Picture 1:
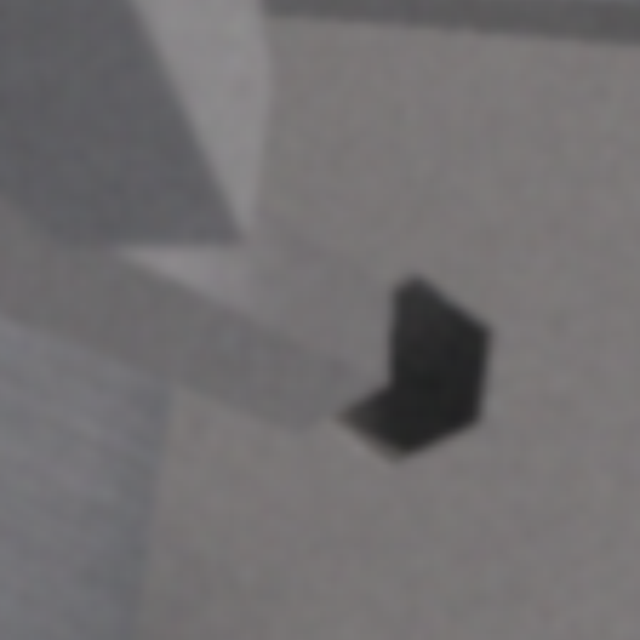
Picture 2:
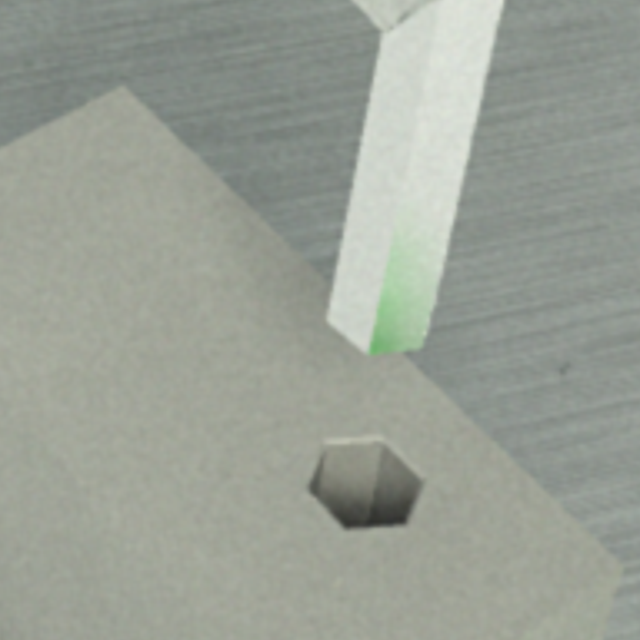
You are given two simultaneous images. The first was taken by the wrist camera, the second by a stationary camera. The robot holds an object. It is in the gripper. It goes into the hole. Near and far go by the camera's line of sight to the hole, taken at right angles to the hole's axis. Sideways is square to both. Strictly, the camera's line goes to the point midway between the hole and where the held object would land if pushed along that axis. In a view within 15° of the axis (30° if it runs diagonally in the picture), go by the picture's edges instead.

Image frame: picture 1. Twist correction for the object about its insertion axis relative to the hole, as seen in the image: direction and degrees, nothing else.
clockwise 5°
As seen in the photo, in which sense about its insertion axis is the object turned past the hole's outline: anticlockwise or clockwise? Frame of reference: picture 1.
anticlockwise
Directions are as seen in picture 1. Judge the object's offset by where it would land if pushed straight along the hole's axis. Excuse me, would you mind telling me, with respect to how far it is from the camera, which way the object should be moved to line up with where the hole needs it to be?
Farther from the camera
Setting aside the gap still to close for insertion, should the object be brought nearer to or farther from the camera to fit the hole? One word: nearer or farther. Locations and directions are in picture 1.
farther
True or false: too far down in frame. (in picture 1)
True
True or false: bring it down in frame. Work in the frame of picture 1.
False
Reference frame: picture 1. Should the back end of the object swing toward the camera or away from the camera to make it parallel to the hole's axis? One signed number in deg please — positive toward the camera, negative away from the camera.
2
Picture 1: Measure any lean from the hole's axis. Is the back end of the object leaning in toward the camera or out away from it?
away
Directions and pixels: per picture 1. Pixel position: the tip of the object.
(305, 336)
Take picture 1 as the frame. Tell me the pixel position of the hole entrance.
(402, 370)
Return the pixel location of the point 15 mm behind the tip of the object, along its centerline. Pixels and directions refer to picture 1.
(173, 269)
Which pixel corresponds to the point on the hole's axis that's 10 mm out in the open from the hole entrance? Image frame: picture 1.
(347, 337)
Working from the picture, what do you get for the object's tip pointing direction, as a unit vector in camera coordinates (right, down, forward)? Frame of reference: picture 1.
[0.05, 0.22, 0.97]
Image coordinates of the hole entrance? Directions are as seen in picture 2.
(365, 481)
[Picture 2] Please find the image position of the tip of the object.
(380, 314)
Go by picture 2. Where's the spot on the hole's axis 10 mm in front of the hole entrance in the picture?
(381, 393)
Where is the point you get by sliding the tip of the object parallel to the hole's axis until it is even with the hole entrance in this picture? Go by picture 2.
(352, 474)
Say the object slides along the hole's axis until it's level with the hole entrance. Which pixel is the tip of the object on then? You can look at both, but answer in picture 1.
(407, 394)
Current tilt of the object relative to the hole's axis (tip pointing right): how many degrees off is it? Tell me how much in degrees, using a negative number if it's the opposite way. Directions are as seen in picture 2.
-1
